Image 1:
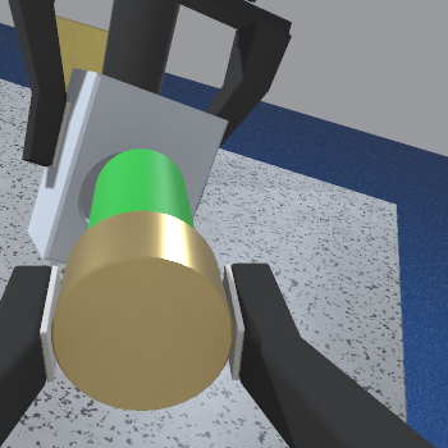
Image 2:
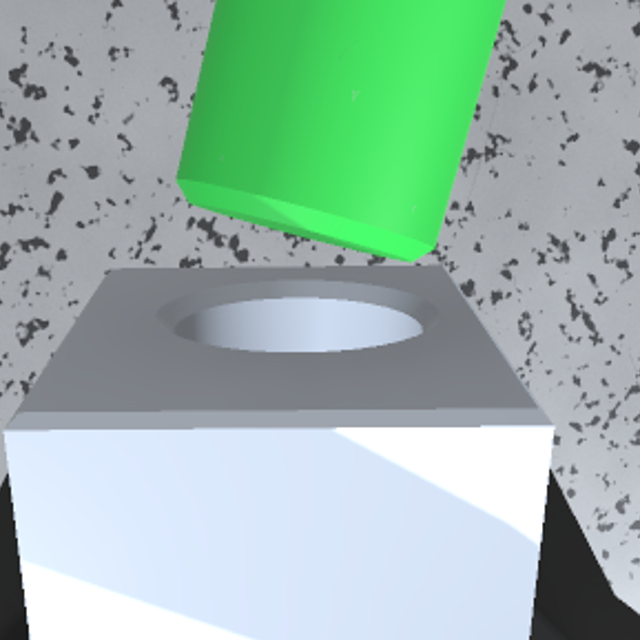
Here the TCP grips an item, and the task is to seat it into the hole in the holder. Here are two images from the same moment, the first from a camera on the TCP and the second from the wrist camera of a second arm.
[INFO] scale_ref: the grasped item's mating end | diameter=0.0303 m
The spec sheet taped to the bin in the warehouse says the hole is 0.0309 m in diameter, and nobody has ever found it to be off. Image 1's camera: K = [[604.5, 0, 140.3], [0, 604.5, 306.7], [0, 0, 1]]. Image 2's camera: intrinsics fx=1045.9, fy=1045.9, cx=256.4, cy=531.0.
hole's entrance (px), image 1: [126, 202]
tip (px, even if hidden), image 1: [140, 192]
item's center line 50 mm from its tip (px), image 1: [141, 254]
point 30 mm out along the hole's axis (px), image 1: [154, 224]
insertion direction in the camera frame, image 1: [-0.31, -0.38, 0.87]
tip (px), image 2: [300, 232]
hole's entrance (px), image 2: [297, 311]
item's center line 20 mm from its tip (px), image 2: [347, 48]
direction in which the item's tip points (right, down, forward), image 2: [-0.25, 0.94, 0.24]
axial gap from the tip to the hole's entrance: 10.6 mm
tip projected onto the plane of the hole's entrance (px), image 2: [300, 324]
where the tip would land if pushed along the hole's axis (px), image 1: [131, 185]
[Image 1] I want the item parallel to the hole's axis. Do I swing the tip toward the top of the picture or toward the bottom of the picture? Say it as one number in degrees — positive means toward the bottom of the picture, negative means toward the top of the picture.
5.8
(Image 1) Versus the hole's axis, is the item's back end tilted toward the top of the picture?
no
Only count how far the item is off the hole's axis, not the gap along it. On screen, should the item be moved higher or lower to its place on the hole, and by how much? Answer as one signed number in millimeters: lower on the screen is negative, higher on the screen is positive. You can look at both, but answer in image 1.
-5.7 mm
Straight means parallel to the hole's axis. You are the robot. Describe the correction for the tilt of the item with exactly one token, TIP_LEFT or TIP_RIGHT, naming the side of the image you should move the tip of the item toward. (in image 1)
TIP_LEFT
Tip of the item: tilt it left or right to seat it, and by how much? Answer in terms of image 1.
Left by 18.0°
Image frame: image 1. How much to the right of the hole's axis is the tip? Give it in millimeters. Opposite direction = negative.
1.8
